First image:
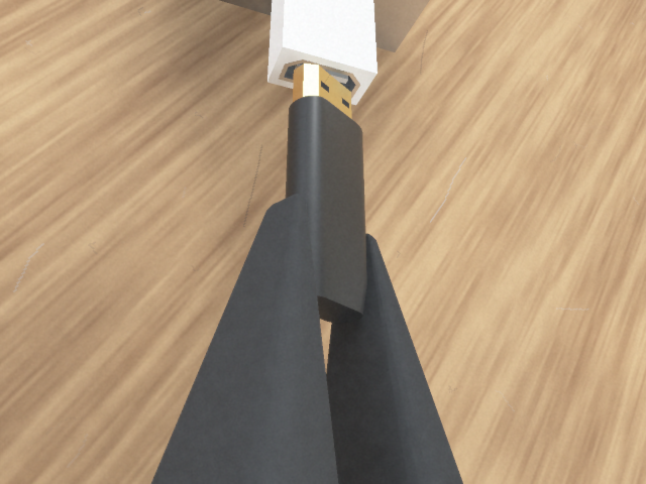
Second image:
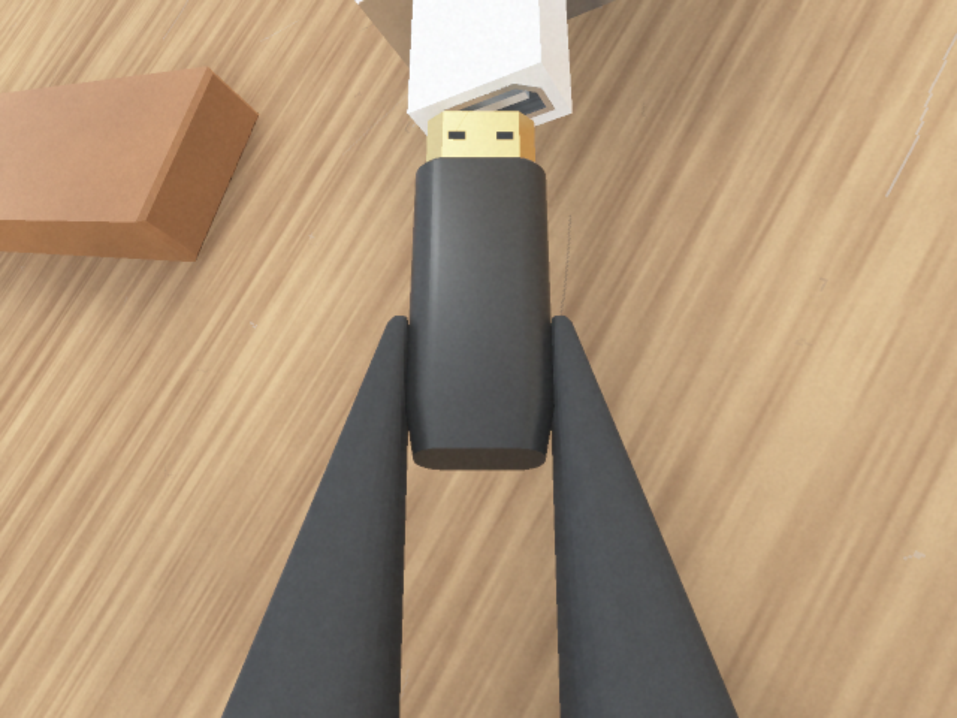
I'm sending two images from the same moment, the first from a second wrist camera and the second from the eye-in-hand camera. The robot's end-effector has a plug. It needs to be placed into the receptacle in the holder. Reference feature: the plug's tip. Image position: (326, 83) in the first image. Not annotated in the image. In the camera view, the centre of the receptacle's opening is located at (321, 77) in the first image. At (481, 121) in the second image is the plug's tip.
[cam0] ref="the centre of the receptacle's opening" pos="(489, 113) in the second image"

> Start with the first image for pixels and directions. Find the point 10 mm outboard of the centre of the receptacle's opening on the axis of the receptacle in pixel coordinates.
(321, 117)

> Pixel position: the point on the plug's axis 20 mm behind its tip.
(326, 168)

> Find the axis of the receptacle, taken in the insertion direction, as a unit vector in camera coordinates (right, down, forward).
[0.00, -0.90, 0.44]

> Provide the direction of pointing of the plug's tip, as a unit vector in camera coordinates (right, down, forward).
[0.00, -0.90, 0.44]

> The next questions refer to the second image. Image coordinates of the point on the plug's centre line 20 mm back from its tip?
(480, 248)

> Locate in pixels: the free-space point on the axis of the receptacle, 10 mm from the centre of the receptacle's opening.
(490, 171)

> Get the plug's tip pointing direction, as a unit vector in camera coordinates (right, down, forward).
[0.00, -0.90, 0.44]

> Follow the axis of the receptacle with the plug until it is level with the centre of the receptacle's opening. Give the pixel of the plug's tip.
(481, 100)

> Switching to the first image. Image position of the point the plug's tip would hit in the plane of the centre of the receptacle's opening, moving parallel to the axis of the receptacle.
(326, 69)

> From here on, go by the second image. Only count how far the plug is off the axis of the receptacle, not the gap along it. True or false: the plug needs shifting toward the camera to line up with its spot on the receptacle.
False

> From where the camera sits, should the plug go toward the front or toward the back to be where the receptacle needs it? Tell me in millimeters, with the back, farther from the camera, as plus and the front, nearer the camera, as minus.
+2 mm

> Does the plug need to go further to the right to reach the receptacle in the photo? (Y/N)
Y

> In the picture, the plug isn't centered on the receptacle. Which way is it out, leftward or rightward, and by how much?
Leftward, 1 mm

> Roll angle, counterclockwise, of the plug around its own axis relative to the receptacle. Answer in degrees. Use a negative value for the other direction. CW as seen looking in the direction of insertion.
-27.9

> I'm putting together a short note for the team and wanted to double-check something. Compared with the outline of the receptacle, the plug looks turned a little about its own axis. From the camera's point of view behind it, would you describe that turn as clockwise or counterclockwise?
Clockwise
